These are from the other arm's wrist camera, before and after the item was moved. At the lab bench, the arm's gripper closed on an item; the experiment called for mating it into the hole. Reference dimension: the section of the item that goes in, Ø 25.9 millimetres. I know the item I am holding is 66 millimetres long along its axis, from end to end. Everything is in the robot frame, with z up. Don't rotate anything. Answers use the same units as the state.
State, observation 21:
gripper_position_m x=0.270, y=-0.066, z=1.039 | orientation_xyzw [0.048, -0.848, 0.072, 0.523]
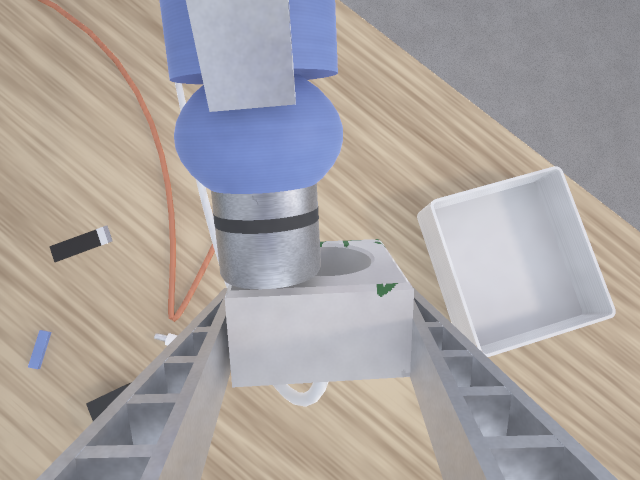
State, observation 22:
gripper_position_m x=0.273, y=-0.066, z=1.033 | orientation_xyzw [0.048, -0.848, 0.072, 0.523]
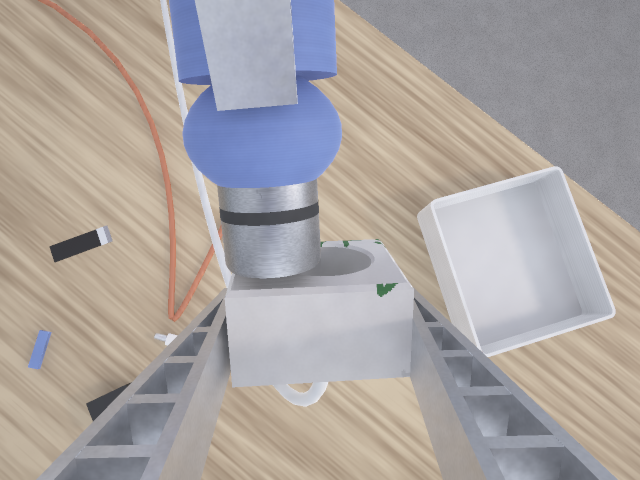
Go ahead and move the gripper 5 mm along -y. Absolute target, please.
x=0.273, y=-0.071, z=1.033

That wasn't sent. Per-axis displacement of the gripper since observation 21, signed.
x=0.003, y=0.000, z=-0.006
